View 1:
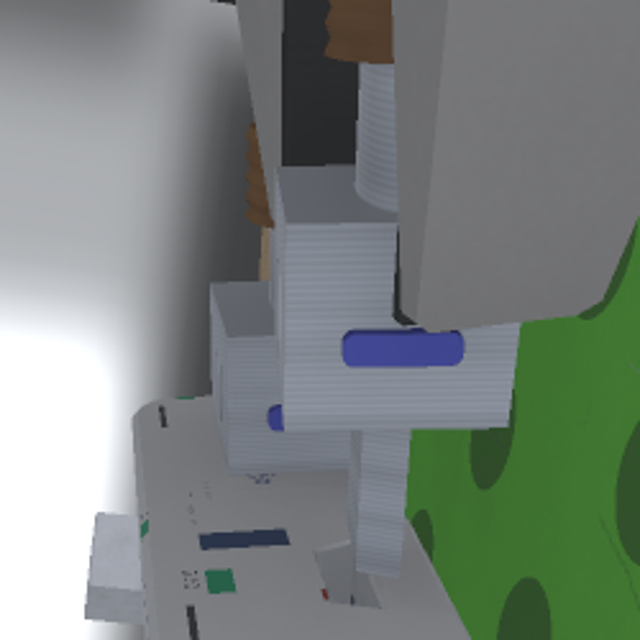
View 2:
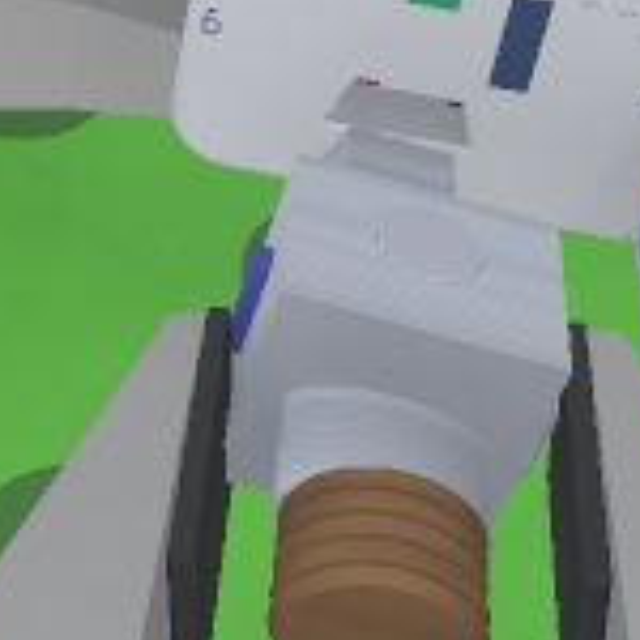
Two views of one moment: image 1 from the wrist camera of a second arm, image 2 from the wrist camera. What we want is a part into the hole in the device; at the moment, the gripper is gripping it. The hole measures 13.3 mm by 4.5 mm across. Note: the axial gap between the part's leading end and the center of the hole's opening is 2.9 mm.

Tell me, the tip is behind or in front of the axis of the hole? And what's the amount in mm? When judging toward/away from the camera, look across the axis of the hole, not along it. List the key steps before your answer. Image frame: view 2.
View 2: tip at (395,156), hole at (402,115)
View 1: tip at (370,547), hole at (346,573)
Let g be the gap along the axis, d the offset away from view 2's camera, and s the offset to the right in view 2
s ≈ -0.5 mm
In view 2 it looks 3.6 mm out along the axis: 0.55 g + 0.83 d = 3.6
In view 1 it looks 2.8 mm out along the axis: 0.86 g + 0.21 d + 0.47 s = 2.8
Solving: g = 2.9 mm, d = 2.4 mm
Answer: 2.4 mm behind

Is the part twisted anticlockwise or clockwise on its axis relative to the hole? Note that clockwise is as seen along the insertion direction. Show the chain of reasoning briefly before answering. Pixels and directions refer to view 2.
Across its tip, its midline runs from (333,138) to (457,173)
Matched to the hole, that would run from (331,143) to (459,168)
So it's rolled about 6° clockwise
Answer: Clockwise
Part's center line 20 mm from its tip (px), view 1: (382,357)
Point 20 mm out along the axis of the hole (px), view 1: (355,388)
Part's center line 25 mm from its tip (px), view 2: (389,338)
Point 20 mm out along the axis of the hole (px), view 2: (399,253)
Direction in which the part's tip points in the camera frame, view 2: [0.08, -0.53, 0.84]
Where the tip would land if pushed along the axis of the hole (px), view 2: (396,137)
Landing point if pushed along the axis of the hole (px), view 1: (369,572)

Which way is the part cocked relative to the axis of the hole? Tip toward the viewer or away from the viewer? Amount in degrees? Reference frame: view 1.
0°
